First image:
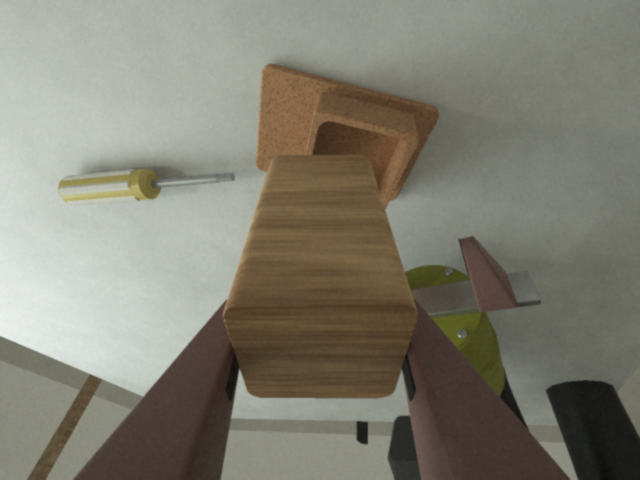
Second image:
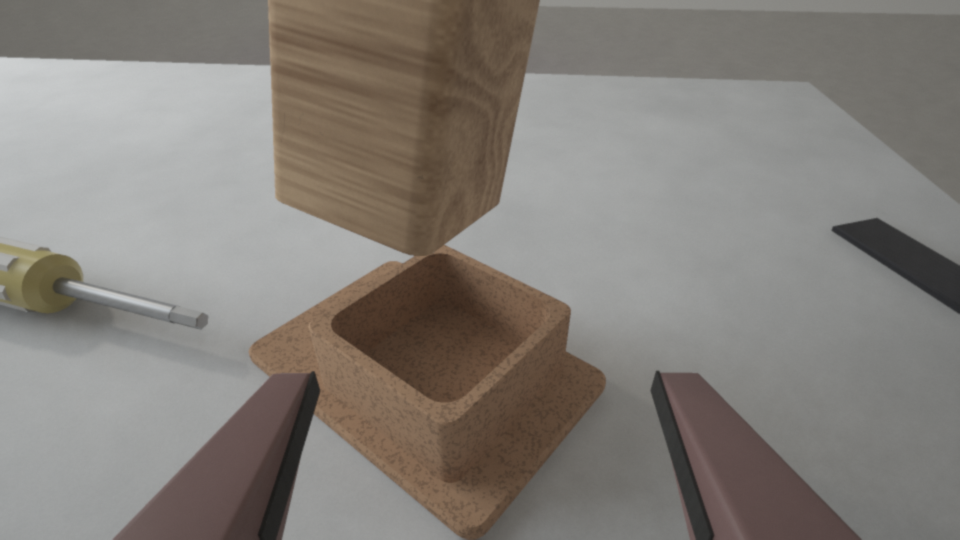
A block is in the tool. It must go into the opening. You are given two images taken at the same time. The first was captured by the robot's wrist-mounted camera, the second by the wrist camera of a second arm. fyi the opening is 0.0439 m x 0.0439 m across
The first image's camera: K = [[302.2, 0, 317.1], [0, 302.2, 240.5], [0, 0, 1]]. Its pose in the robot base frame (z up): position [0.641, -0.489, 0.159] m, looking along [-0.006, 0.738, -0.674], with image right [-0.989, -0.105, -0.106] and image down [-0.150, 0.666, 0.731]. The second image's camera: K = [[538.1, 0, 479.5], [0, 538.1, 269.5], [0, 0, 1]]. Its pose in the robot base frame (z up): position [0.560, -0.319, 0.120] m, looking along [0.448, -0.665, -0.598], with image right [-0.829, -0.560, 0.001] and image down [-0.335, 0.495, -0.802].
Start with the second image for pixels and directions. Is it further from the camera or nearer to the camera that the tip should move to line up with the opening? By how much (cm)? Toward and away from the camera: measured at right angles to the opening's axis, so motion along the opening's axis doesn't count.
nearer, 1.1 cm
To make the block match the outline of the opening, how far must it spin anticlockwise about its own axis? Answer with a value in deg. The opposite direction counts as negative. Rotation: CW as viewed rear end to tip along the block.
-12.7
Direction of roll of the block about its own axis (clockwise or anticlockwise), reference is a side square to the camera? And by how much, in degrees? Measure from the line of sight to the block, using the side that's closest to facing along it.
clockwise, 32.0 deg
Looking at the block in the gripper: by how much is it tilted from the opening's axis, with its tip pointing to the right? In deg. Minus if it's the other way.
-10.0
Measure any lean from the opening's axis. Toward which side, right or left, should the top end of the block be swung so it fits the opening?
left
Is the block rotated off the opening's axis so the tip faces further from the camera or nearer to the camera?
nearer
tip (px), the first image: (320, 199)
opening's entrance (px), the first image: (352, 169)
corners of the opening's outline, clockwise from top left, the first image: (319, 118), (412, 141), (378, 209), (303, 192)
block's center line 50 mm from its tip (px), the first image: (320, 281)
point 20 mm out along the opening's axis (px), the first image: (351, 193)
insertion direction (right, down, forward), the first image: [0.11, -0.73, 0.67]
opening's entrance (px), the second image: (442, 315)
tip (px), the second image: (394, 198)
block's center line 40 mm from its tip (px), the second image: (410, 19)
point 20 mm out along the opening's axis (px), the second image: (438, 252)
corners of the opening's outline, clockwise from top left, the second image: (320, 323), (438, 248), (559, 308), (447, 411)
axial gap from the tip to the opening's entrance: 2.9 cm
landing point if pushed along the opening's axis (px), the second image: (404, 293)
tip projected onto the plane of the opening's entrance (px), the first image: (326, 162)
